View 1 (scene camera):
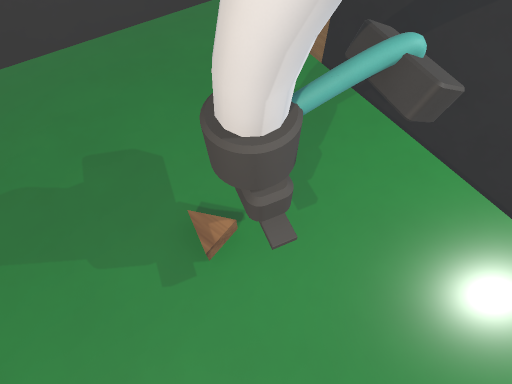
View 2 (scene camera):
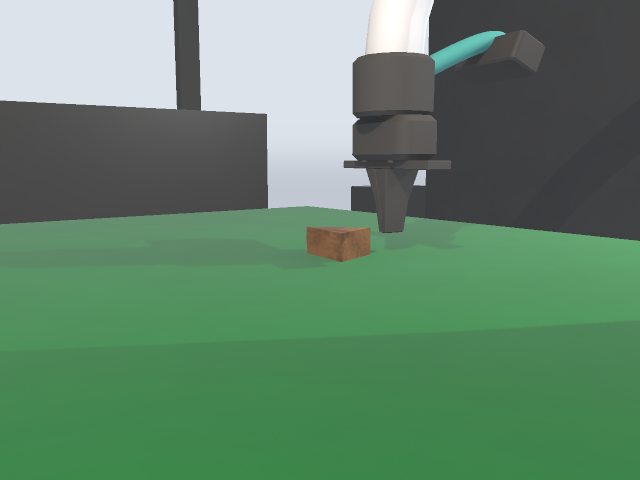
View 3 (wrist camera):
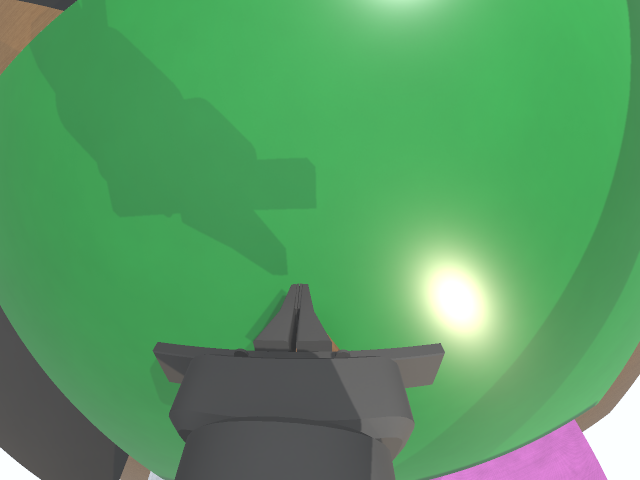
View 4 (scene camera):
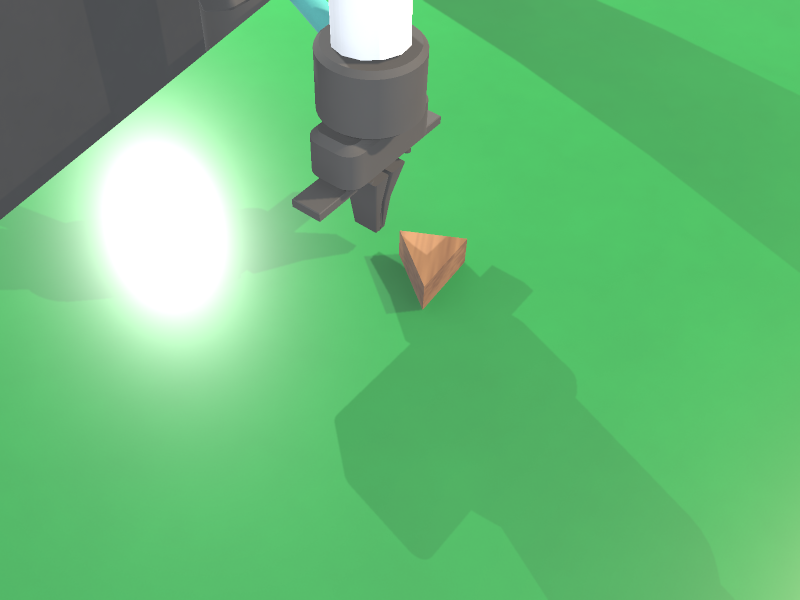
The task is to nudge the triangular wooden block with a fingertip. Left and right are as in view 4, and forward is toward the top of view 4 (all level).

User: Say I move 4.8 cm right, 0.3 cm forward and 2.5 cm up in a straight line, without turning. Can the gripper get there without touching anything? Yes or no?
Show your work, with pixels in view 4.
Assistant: Path of the gripper's tip: [369, 224] to [453, 190]
Height above the table: 1.5 cm to 4.0 cm
Nothing is in the way.
Answer: Yes
